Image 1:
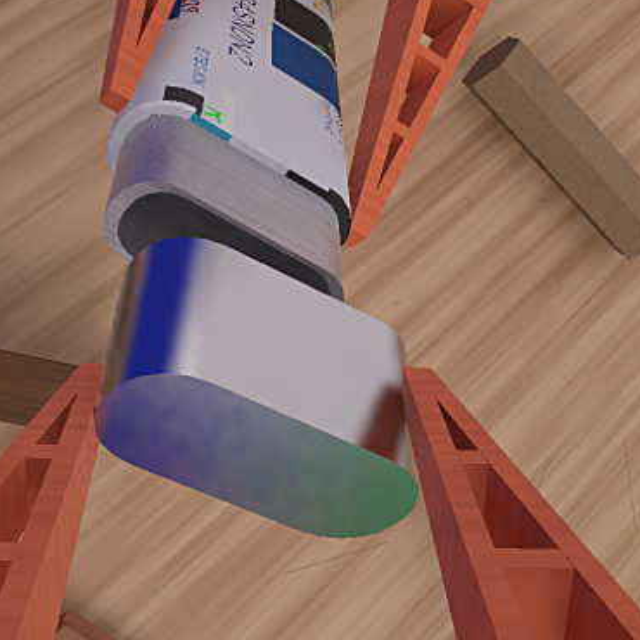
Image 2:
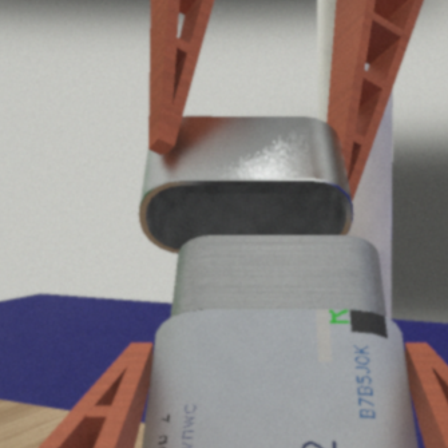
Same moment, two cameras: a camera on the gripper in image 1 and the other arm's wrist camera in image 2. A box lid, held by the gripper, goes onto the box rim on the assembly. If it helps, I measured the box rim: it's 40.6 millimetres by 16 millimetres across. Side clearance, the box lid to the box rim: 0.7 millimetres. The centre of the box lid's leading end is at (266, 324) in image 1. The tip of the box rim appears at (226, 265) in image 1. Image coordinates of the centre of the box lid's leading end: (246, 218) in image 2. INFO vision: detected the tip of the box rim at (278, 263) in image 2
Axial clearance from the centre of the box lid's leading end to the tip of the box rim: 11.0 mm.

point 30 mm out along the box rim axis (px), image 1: (215, 406)
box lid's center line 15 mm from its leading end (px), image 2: (245, 177)
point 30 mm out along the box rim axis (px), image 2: (277, 166)
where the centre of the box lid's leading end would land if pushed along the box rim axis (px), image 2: (245, 257)
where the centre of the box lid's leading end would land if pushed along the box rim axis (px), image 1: (267, 277)
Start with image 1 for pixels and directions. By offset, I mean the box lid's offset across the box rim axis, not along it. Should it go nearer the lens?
Yes
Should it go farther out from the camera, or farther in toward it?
Farther in toward the camera, 2.0 mm.
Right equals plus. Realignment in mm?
-6.5 mm
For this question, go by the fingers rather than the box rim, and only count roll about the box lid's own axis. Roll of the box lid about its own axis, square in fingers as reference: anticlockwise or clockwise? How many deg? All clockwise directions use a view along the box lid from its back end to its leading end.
31.4 degrees clockwise
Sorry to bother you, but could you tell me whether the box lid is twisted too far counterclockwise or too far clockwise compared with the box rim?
Counterclockwise
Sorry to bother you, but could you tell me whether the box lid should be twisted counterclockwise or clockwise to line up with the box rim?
Clockwise
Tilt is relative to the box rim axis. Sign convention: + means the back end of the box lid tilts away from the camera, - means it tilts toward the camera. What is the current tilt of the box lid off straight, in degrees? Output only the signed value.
+6.0
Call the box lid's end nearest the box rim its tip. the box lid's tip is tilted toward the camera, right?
yes
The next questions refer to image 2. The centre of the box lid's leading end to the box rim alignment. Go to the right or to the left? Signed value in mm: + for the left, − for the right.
-6.6
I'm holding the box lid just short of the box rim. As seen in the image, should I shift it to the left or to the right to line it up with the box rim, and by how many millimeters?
To the right, 6.6 mm
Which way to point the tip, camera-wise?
Away from the camera.
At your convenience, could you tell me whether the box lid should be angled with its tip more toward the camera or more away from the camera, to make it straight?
Away
